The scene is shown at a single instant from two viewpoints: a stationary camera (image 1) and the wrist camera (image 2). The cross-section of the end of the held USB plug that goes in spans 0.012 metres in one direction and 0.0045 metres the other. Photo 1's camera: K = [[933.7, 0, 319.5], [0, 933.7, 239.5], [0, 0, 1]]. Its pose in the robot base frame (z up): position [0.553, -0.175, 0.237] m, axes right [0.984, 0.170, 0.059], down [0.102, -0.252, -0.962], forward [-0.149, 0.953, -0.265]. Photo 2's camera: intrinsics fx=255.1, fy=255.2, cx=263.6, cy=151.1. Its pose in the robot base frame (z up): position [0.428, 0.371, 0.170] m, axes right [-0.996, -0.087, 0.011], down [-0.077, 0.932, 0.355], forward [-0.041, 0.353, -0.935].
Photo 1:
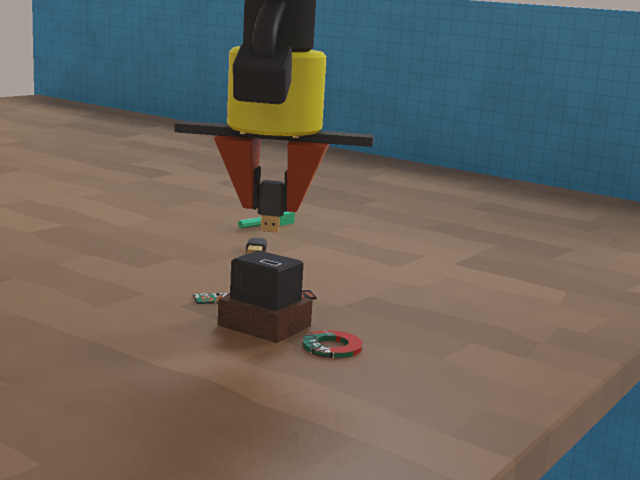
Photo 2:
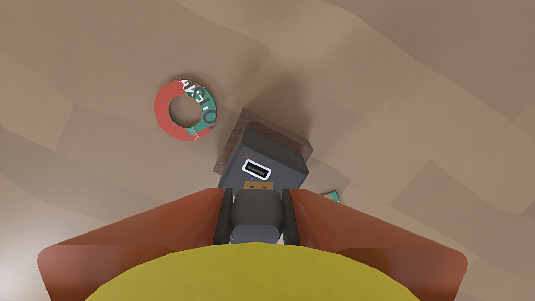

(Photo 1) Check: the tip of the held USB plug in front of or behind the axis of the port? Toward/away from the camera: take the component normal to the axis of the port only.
in front
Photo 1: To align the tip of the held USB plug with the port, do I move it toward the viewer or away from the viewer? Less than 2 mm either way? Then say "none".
away
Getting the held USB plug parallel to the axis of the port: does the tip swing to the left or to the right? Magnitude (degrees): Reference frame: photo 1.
0.6° right
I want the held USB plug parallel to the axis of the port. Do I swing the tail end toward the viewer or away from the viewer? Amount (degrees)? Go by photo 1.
3.1° away
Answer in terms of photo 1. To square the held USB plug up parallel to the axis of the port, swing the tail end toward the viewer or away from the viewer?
away
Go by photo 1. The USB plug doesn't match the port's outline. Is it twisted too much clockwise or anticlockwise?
anticlockwise
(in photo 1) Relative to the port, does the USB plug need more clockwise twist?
Yes.
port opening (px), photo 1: [270, 262]
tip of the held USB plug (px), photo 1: [269, 230]
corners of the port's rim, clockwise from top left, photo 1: [261, 261], [265, 260], [279, 263], [275, 265]
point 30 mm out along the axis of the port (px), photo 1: [272, 220]
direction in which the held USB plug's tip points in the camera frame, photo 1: [-0.07, 0.95, 0.32]
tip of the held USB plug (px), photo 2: [258, 186]
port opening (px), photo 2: [256, 169]
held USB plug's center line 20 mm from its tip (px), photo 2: [257, 210]
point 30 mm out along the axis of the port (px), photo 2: [255, 200]
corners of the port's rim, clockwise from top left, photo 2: [248, 161], [269, 171], [265, 178], [244, 168]
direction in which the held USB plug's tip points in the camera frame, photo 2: [0.01, -0.31, 0.95]
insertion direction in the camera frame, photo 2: [-0.01, -0.36, 0.93]
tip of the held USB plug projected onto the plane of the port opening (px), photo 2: [259, 164]
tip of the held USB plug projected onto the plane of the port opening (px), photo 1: [268, 263]
